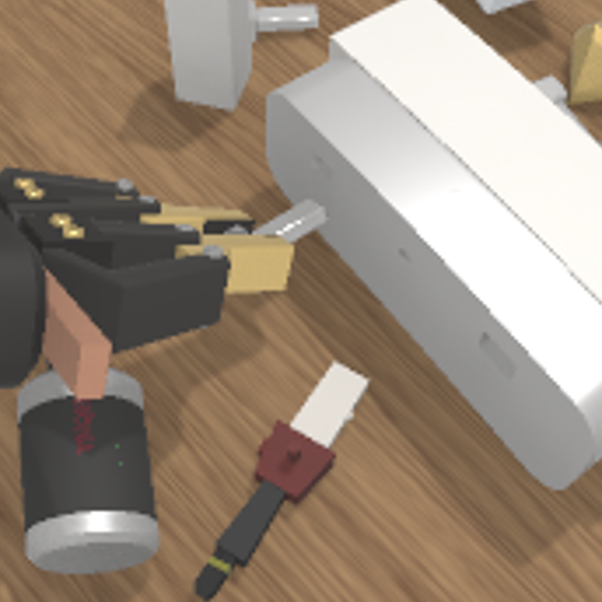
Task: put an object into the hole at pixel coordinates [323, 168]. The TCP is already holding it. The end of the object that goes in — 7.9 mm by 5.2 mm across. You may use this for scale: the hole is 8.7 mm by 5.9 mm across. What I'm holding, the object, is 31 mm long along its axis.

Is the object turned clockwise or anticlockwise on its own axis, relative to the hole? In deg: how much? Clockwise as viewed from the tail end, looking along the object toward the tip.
Can't tell exactly from this view: somewhere between 11 deg clockwise and 46 deg anticlockwise. I'd look again from closer, or from another side.

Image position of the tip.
(318, 209)

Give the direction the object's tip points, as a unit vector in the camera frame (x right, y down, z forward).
[0.82, -0.52, 0.25]

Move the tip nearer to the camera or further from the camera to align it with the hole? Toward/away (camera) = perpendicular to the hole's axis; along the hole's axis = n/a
nearer

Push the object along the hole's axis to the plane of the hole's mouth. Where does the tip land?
(324, 205)

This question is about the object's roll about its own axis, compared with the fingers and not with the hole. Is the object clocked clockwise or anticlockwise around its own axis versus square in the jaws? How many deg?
Unclear from this view: probably between 42 deg clockwise and 16 deg anticlockwise. I'd look again from closer, or from another side.

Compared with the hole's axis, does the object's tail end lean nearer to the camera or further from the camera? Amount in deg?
Hard to tell from this view: somewhere between 24 deg nearer and 7 deg further. I'd look again from closer, or from another side.

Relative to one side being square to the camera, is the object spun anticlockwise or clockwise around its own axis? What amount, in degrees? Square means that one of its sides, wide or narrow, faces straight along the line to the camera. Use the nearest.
Can't tell exactly from this view: probably between 81 deg clockwise and 23 deg clockwise. A closer look or another angle would help.

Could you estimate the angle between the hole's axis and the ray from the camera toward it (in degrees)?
66

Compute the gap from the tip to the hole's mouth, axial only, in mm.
2.0

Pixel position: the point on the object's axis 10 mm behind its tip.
(289, 226)

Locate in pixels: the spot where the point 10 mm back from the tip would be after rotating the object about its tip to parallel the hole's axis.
(289, 226)

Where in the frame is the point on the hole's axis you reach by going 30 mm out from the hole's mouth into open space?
(231, 222)

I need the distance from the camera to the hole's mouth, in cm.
25.3 cm

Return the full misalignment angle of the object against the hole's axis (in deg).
0
